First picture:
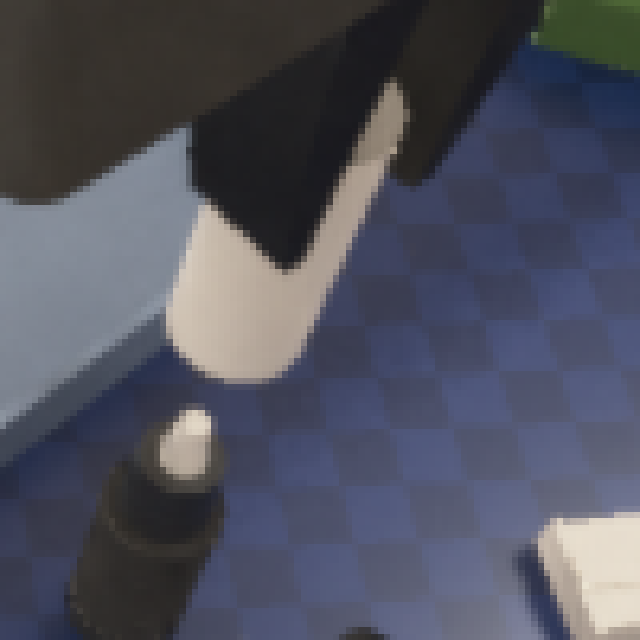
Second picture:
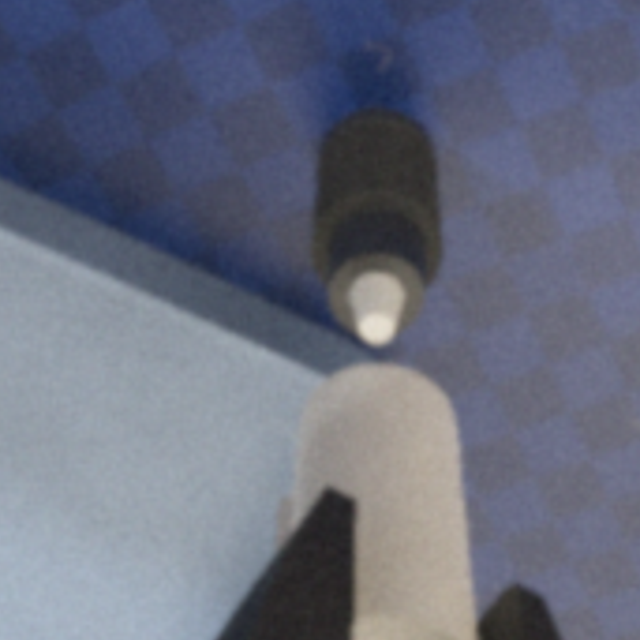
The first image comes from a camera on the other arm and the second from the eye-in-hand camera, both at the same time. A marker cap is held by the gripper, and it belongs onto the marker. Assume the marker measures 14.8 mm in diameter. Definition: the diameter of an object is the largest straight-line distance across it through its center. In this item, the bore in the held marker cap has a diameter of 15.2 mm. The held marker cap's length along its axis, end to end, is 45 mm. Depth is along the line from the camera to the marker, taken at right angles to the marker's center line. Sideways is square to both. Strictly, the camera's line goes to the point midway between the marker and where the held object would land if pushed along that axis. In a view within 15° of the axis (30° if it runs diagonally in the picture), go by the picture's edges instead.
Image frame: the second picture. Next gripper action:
It's lined up and straight, so push it straight on.
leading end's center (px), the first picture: (235, 325)
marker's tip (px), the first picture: (196, 422)
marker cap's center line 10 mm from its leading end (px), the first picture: (252, 281)
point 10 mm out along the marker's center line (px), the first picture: (211, 385)
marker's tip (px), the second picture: (376, 328)
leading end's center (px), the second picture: (377, 430)
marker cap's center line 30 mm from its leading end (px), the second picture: (380, 590)
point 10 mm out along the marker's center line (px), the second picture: (376, 366)
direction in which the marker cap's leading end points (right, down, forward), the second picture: [-0.02, -0.67, 0.74]
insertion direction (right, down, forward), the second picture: [-0.01, -0.67, 0.74]
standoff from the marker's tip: 24.8 mm
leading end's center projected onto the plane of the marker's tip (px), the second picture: (377, 328)
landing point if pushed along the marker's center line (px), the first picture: (195, 423)

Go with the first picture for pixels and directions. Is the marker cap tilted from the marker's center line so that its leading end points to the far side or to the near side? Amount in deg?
far side, 1°
